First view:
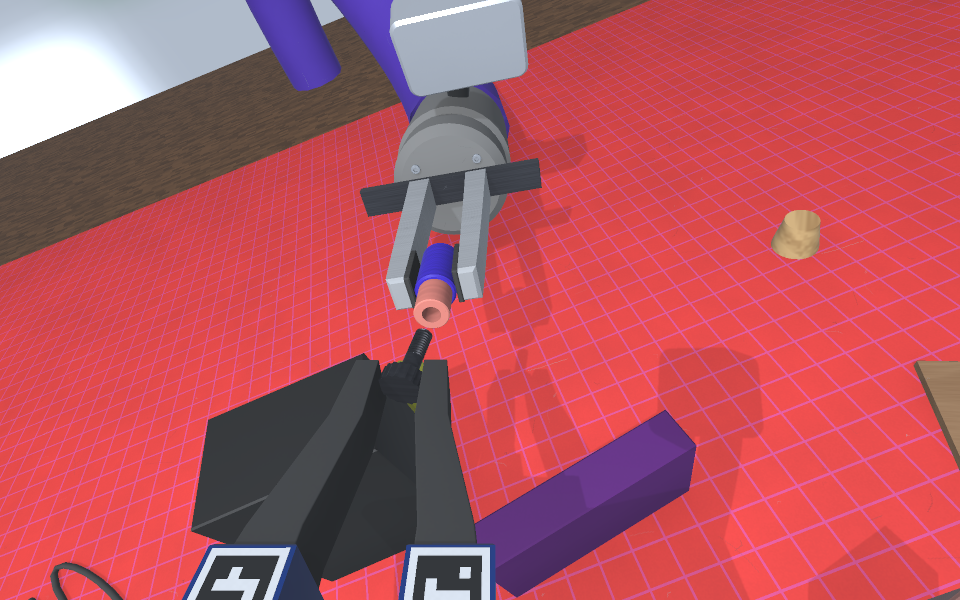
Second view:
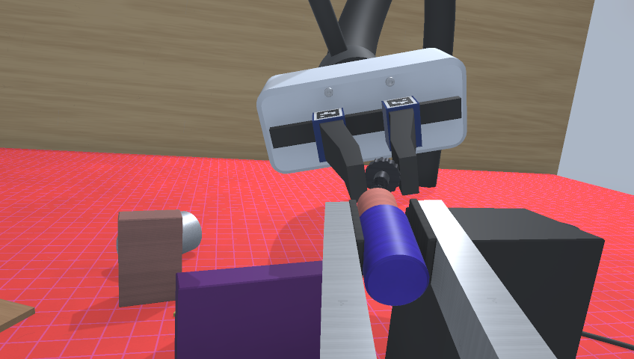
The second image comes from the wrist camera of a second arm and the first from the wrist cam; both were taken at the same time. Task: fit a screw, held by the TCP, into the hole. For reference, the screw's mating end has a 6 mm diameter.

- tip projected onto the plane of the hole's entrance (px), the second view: (381, 206)
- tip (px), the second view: (377, 193)
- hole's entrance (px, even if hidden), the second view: (376, 204)
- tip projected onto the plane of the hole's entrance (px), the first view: (427, 316)
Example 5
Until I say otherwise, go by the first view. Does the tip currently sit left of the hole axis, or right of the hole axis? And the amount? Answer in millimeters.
left, 1.2 mm
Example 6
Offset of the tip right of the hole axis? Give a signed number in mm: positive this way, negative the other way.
-1.2
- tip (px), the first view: (424, 333)
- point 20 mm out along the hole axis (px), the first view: (424, 353)
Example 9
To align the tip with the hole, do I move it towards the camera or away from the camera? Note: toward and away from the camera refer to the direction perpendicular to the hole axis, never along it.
towards
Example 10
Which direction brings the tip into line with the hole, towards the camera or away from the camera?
towards
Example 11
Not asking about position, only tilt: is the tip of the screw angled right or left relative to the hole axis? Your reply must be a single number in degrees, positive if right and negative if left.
10
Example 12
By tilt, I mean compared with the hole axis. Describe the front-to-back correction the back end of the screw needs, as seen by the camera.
Leaning toward the camera
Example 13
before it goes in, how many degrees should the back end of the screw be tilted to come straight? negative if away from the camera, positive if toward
+12°
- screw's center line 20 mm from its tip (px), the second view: (382, 176)
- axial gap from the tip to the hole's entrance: 9.4 mm
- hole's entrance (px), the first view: (431, 314)
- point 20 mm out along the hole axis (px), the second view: (369, 178)
